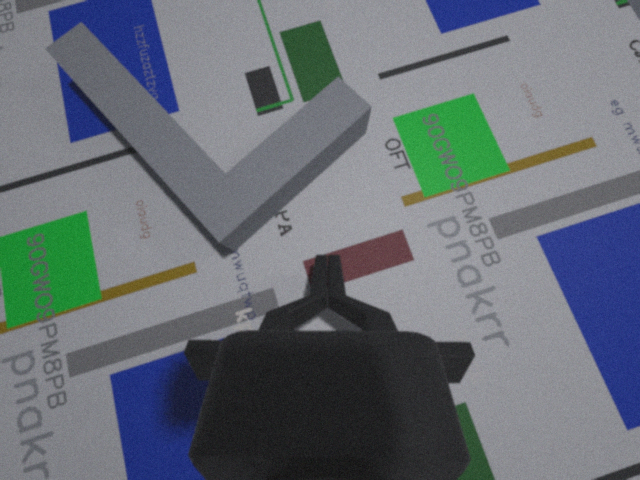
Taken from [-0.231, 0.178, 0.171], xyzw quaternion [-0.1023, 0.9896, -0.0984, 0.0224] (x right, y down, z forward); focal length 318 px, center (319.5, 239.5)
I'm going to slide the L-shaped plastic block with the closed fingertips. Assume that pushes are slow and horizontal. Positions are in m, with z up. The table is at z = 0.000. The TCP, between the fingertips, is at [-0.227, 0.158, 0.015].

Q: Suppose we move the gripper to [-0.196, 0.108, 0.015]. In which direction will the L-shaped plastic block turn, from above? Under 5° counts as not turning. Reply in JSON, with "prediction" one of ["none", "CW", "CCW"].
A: {"prediction": "CCW"}

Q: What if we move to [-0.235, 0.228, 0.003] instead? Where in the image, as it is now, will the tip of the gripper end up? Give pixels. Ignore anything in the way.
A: [314, 409]
